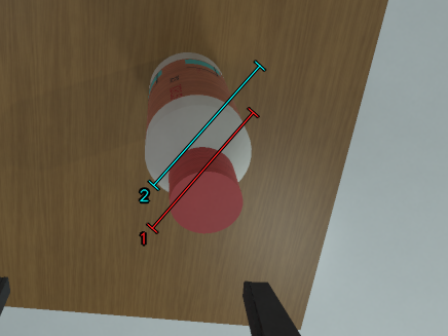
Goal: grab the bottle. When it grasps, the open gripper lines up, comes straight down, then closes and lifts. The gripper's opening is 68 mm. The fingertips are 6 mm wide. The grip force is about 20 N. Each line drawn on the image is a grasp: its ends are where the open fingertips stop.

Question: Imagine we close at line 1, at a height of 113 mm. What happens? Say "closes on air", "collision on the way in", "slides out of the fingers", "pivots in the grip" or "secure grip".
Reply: secure grip
